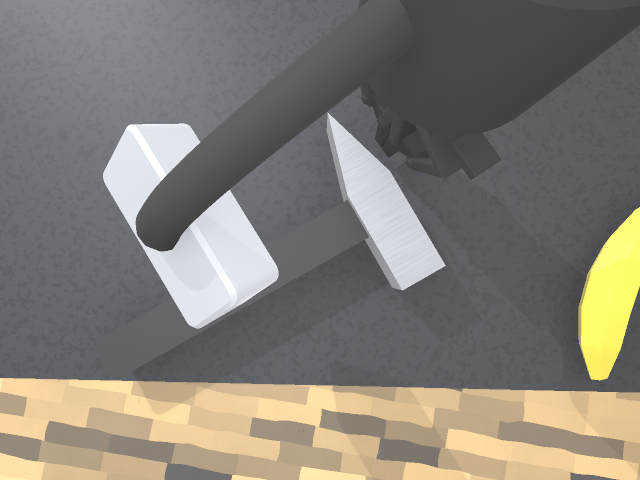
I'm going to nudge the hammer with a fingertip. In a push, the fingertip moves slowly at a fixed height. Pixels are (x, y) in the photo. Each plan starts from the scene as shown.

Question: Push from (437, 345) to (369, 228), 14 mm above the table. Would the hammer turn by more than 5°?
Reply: No

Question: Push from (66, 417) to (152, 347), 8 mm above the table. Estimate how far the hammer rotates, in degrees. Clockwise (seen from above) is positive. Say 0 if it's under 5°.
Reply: 0

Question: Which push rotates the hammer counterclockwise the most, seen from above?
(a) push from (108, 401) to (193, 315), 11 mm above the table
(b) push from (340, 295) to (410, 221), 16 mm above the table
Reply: (b)

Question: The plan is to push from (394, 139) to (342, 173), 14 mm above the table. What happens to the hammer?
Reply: It slides, and turns counterclockwise by about 25° (seen from above).

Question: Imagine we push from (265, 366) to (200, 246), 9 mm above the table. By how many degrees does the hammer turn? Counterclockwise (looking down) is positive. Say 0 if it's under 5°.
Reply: -31

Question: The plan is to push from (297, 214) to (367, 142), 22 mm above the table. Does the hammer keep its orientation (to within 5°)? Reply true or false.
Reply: false
